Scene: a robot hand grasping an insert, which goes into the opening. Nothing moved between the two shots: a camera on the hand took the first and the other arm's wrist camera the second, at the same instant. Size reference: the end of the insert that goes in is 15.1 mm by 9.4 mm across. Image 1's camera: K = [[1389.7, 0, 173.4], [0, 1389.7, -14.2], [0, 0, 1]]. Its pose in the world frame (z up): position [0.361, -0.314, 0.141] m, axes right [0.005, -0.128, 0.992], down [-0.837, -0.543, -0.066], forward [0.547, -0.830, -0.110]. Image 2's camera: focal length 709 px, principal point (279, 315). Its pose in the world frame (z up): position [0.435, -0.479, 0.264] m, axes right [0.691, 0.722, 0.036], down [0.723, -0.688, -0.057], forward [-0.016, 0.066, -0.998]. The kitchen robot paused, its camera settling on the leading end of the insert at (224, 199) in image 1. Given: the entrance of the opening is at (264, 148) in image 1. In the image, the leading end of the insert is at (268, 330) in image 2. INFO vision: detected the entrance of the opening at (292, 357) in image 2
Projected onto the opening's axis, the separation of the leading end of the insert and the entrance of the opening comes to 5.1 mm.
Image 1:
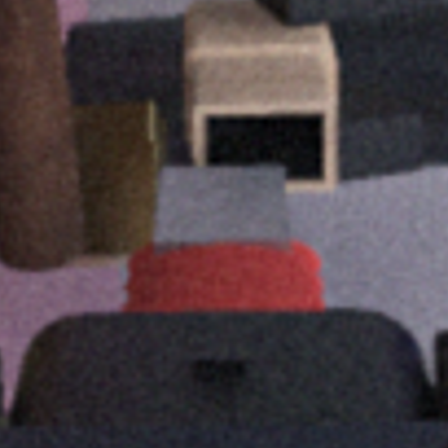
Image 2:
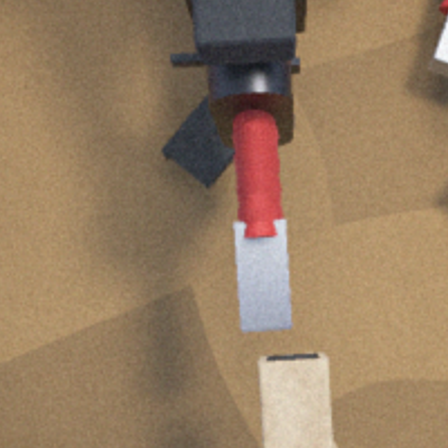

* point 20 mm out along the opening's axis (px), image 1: (272, 217)
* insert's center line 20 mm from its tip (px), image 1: (223, 277)
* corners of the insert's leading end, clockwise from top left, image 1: (165, 167), (281, 165), (282, 230), (168, 232)
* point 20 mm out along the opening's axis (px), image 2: (286, 250)
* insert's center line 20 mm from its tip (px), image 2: (261, 227)
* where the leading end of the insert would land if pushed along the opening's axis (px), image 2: (269, 356)
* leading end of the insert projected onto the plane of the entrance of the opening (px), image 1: (223, 182)
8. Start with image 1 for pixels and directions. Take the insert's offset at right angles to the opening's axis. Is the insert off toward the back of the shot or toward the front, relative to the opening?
Toward the back
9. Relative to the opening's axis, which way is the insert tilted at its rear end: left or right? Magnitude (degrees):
1° left
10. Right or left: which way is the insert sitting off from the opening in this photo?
left
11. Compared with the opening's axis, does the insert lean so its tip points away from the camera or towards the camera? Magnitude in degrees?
0°
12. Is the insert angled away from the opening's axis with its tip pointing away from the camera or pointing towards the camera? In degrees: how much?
0°
